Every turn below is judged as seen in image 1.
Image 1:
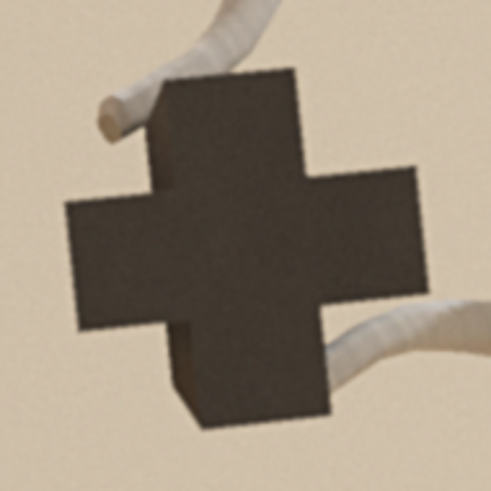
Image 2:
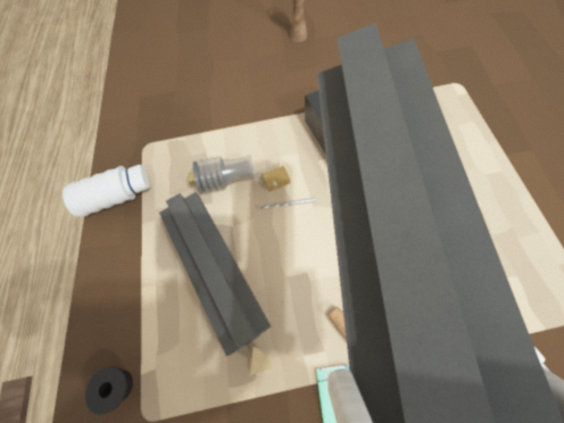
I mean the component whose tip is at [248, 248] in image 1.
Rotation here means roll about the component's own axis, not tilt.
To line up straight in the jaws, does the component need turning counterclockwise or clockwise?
Counterclockwise
